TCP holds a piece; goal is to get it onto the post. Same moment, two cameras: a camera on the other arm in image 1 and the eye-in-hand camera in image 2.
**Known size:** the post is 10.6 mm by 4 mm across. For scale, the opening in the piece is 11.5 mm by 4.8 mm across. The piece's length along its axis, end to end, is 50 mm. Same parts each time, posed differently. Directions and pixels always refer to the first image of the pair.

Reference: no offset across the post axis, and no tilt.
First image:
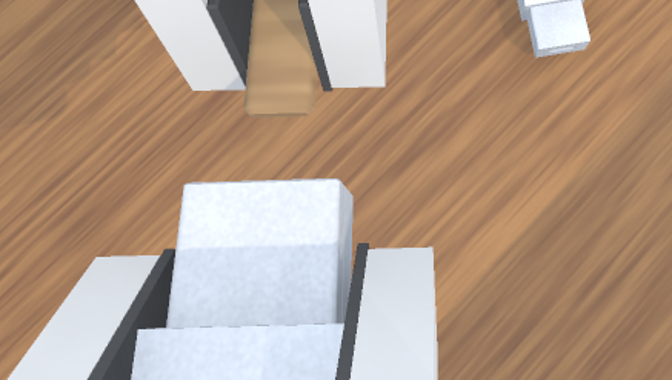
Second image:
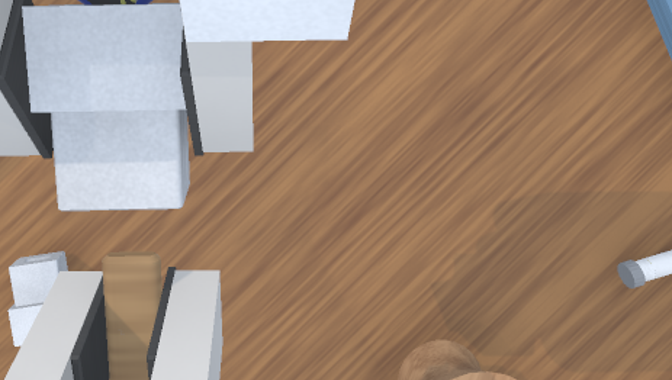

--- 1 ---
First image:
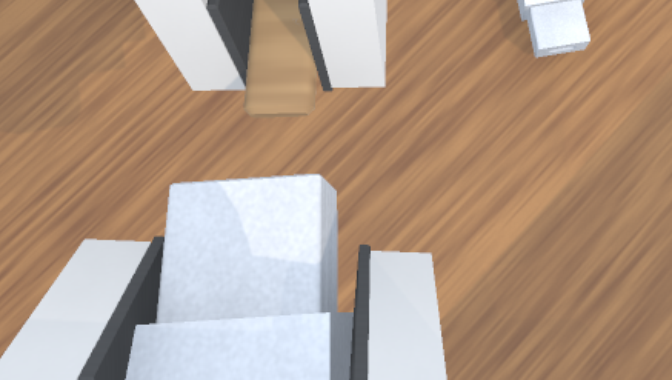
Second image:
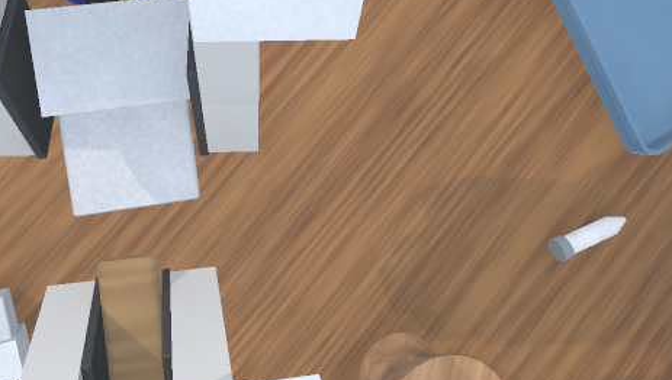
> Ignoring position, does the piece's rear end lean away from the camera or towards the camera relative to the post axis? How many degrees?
1 degree towards
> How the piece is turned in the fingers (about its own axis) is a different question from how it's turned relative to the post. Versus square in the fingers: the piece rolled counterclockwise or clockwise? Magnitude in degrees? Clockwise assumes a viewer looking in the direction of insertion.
9 degrees counterclockwise
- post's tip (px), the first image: (278, 115)

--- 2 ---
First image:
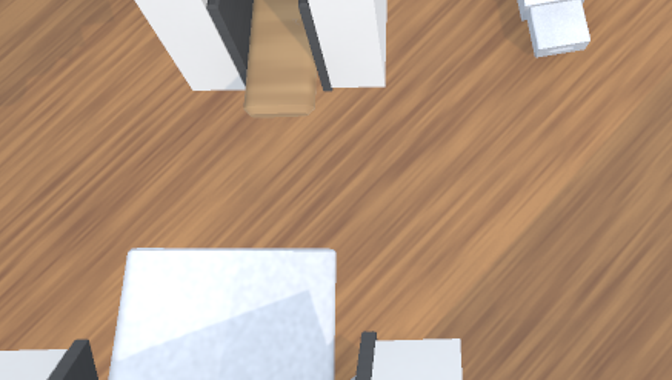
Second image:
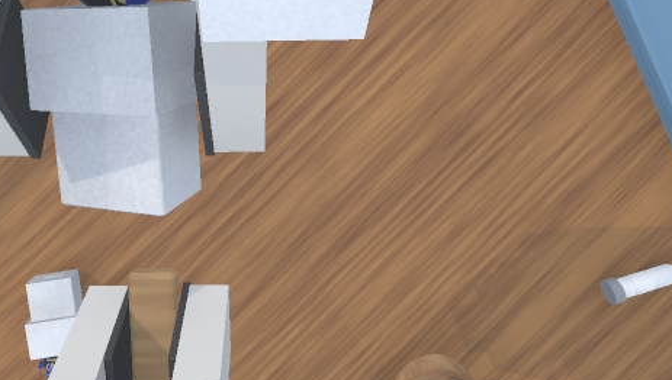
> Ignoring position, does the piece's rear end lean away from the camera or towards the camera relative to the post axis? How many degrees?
3 degrees towards
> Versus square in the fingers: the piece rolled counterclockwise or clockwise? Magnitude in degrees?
23 degrees clockwise
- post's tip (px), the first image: (278, 115)

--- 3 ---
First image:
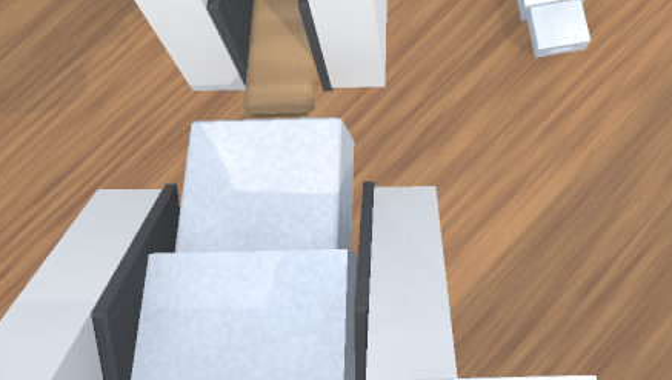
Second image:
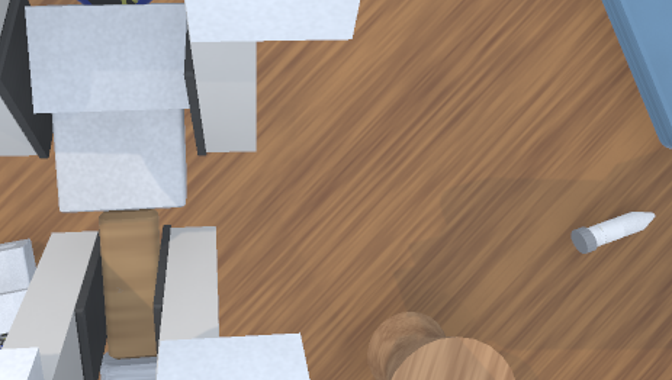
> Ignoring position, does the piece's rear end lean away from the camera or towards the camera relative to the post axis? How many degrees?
0 degrees
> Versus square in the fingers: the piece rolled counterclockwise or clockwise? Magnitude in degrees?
5 degrees counterclockwise
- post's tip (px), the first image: (278, 115)
